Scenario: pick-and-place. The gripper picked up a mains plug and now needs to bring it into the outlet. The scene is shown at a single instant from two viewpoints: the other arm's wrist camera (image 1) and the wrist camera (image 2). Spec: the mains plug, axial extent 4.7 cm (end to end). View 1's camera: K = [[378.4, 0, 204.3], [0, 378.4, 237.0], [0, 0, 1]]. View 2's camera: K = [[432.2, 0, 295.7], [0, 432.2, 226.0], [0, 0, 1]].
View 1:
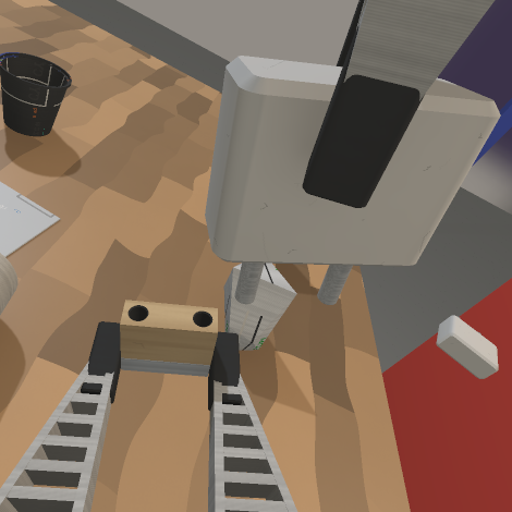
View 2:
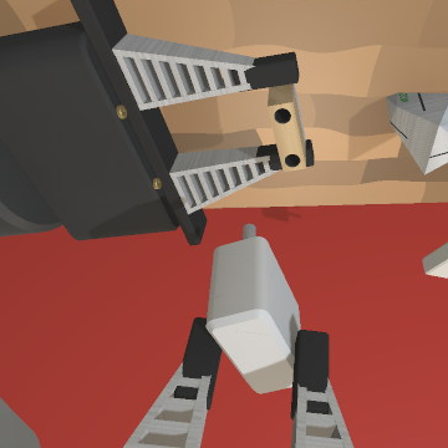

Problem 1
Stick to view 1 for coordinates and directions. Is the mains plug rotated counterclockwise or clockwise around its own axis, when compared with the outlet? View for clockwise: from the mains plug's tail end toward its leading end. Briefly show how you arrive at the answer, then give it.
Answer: Across its leading end, its midline runs from [234, 298] to [334, 299]
Matched to the outlet, that would run from [234, 294] to [336, 303]
So it's rolled about 6° counterclockwise
=> counterclockwise
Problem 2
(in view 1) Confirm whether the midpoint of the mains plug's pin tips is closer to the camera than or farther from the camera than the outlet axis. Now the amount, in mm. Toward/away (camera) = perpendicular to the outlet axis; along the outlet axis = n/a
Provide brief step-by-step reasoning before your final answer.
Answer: View 1: leading end at [285, 299], outlet at [170, 316]
View 2: leading end at [258, 246], outlet at [287, 139]
Let g be the gap along the axis, d the offset away from view 1's camera, and s the offset to the right in view 1
s ≈ 27.3 mm
In view 1 it looks 5.9 mm out along the axis: 0.62 g + 0.77 d - 0.15 s = 5.9
In view 2 it looks -9.4 mm across the axis (right is positive): 1.0 d + 0.02 s = -9.4
Solving: g = 28.5 mm, d = -9.9 mm
=> 9.9 mm closer
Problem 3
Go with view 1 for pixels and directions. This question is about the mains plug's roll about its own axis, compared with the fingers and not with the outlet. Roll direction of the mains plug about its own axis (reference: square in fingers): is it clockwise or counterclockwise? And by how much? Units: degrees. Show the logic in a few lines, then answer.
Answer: Across its leading end, its midline runs from [234, 298] to [334, 299]
Square in the fingers, that would run from [235, 283] to [338, 315]
So it's rolled about 24° counterclockwise
=> 24 degrees counterclockwise
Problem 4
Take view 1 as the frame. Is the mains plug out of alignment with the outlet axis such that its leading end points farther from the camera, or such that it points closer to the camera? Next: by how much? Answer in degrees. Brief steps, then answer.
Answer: Leading end at [285, 299]
20 mm back along its center line: [311, 224]
If it were straight, that would be at [313, 228]
The difference has a component of 4.2 px farther from the camera
At about 3.07 px/mm, that's 4.2 / 3.07 = 1.4 mm
Its tail end leans asin(1.4 / 20) = 4° that way, so its leading end points closer to the camera
=> 4 degrees closer
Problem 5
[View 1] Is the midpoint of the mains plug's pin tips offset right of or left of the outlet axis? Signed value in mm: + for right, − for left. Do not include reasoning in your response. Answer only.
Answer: +27.3
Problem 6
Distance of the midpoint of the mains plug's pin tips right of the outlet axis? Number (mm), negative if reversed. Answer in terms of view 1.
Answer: +27.3
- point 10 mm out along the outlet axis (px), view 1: [173, 293]
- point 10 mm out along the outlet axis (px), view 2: [287, 154]
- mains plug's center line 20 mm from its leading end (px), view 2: [259, 288]
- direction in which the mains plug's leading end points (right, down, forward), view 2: [-0.07, -0.65, 0.75]
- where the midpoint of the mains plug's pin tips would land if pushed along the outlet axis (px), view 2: [263, 197]
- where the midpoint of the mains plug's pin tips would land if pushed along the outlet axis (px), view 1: [258, 369]
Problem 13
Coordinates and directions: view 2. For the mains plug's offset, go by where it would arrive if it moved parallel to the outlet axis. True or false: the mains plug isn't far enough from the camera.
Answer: False
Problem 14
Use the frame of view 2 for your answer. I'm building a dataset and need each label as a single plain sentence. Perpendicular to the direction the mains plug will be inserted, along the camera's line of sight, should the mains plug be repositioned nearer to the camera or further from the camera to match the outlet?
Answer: It should be repositioned nearer to the camera.
